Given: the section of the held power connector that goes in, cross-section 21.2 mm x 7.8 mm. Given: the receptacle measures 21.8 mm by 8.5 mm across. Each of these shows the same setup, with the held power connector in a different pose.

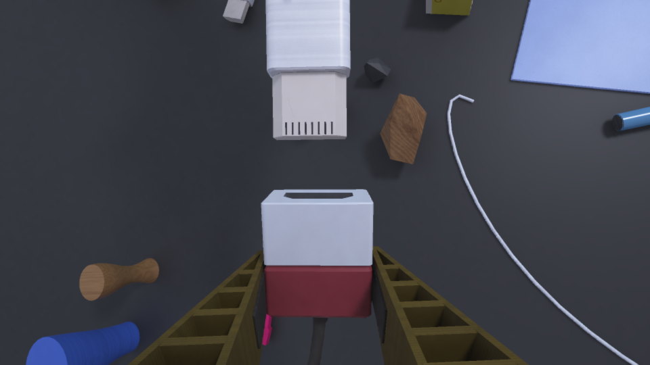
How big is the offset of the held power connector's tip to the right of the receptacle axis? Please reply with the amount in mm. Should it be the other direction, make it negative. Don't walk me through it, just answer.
-2
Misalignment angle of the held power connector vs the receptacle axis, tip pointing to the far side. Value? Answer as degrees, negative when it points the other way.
-9
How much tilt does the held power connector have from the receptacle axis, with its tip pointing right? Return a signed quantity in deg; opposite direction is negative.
0
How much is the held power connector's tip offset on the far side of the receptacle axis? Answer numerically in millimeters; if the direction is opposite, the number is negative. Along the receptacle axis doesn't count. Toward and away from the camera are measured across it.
-4
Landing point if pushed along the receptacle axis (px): (311, 198)
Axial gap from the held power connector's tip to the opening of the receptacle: 18 mm

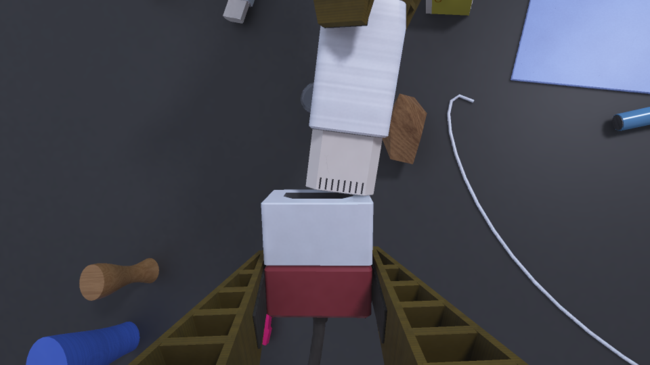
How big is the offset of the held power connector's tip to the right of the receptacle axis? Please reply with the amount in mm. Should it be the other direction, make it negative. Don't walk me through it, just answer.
7
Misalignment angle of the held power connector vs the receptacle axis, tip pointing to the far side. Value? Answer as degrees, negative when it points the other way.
0
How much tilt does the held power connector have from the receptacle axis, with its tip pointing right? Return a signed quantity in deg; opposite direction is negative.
-8
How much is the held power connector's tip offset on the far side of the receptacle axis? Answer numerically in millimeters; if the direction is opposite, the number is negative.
0
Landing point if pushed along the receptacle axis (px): (339, 195)
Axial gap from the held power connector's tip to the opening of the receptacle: 2 mm

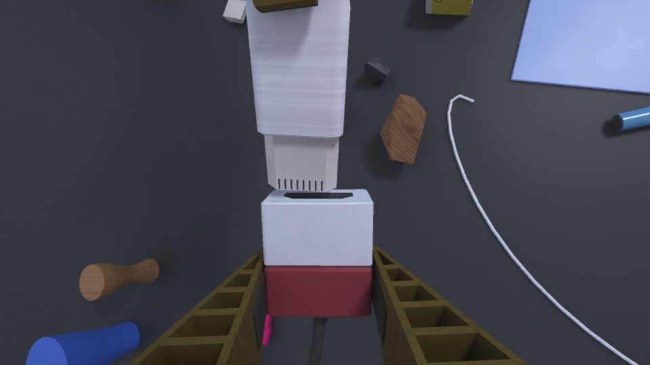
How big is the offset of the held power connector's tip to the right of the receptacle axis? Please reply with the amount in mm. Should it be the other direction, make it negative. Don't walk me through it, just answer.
-5
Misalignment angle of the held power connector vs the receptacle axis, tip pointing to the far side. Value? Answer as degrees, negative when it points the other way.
20
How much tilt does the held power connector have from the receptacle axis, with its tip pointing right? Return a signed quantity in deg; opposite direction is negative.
-1
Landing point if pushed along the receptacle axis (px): (302, 195)
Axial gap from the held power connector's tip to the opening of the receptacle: 3 mm

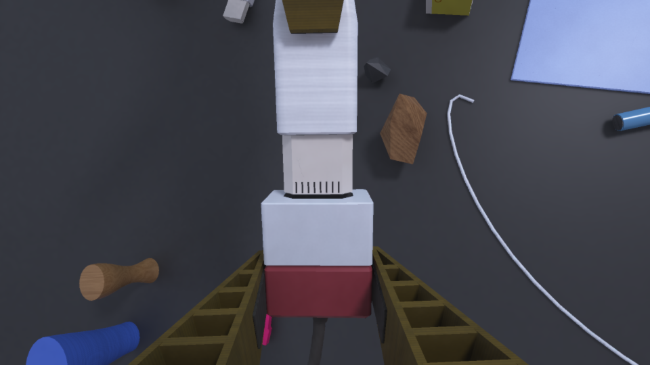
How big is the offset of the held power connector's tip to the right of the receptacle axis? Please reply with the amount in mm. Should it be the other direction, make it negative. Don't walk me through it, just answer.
0
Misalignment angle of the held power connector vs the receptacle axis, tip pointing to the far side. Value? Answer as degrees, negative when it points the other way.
0
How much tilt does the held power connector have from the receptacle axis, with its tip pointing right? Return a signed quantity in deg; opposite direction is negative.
0
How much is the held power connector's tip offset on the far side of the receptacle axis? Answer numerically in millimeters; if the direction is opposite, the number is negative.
0
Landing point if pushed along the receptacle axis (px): (318, 195)
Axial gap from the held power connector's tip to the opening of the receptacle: 1 mm
